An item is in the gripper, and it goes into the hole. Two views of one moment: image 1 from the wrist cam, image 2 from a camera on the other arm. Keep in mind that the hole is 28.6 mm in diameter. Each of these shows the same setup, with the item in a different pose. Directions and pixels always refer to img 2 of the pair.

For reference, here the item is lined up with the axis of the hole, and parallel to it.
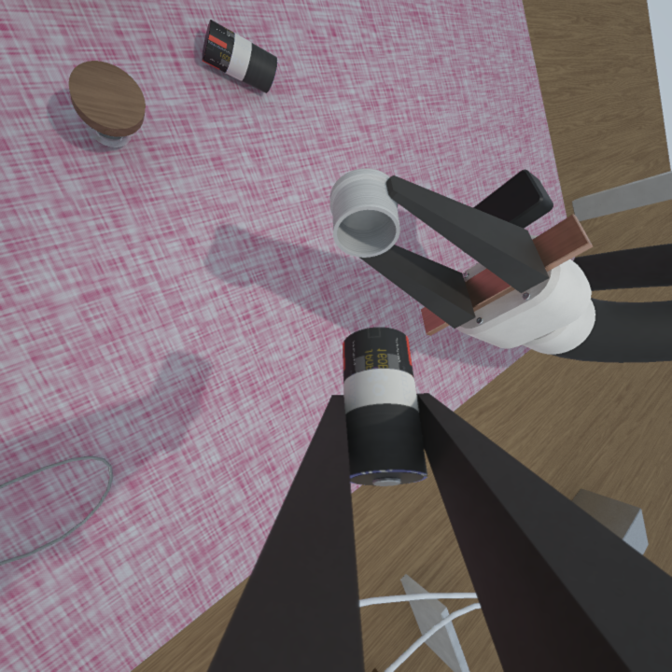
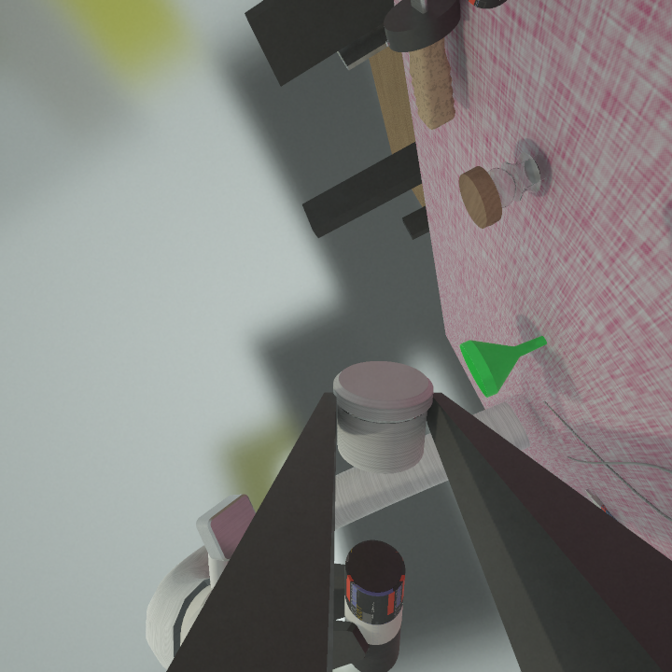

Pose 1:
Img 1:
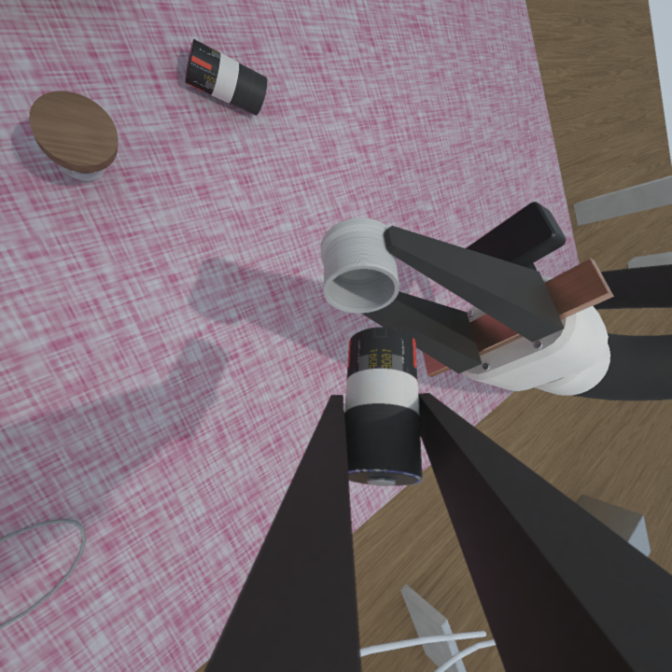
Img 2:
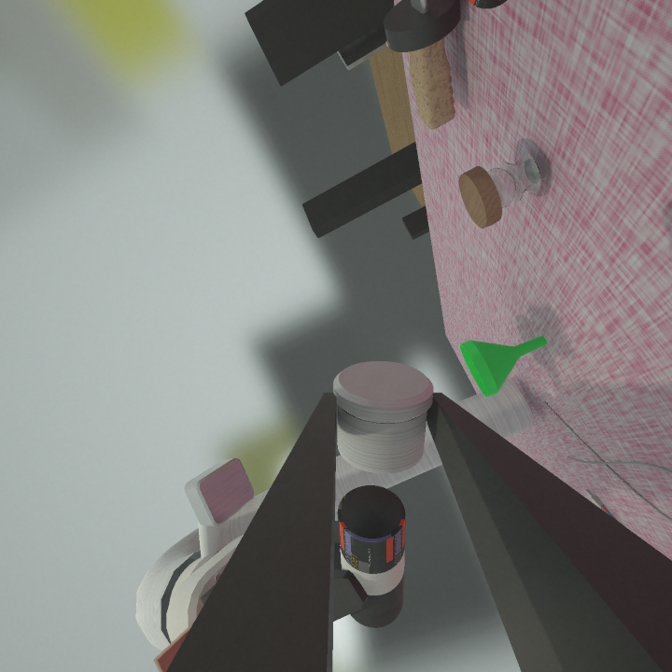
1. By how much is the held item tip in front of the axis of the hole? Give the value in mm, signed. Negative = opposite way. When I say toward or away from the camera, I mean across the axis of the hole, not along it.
+6.5
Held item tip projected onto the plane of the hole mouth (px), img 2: [373, 455]
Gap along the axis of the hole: 25.4 mm

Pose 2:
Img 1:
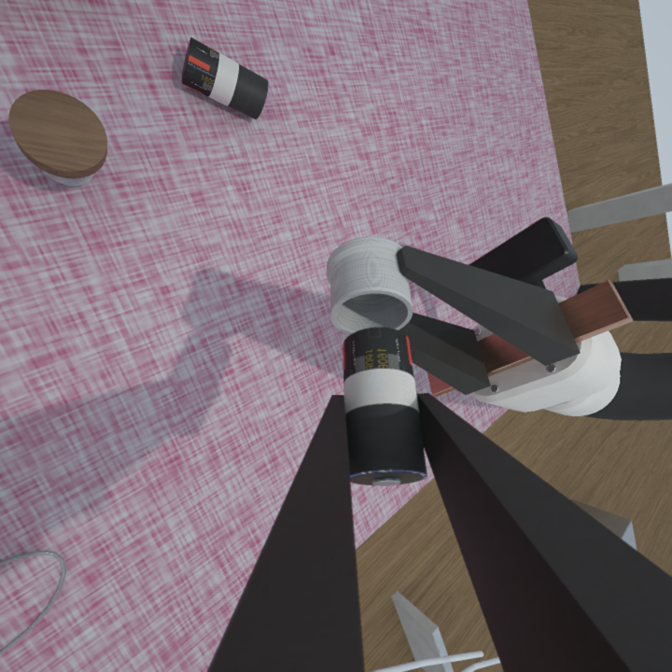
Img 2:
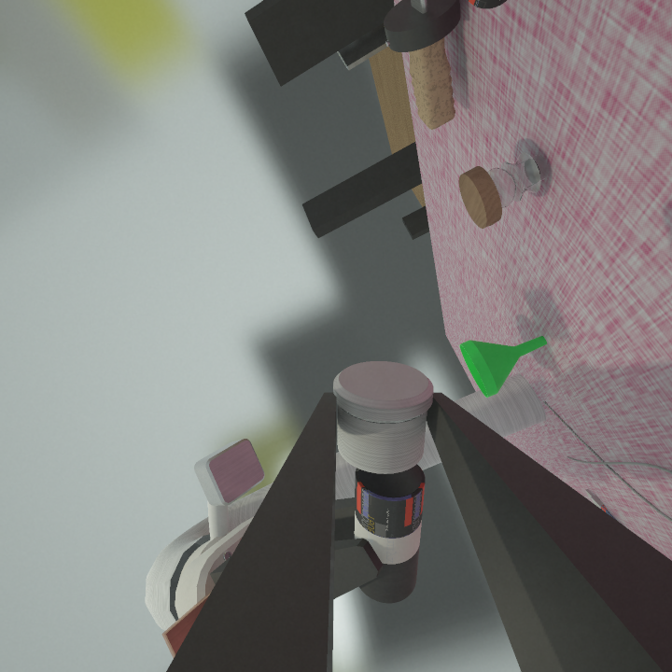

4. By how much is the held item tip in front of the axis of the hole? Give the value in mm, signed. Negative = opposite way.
+4.1
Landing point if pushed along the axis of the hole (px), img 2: [390, 452]
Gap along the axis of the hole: 9.6 mm

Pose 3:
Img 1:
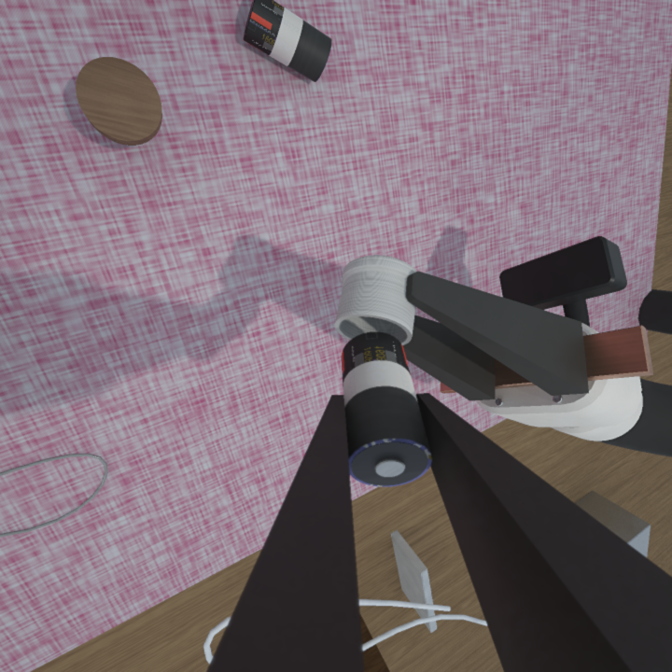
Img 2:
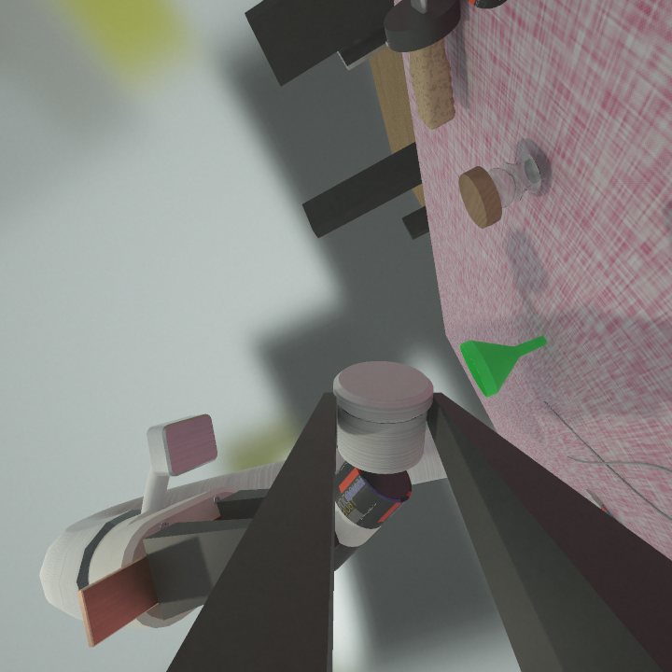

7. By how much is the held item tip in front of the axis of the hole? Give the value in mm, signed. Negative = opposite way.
+2.9
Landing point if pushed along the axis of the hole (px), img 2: [384, 449]
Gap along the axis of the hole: 9.1 mm
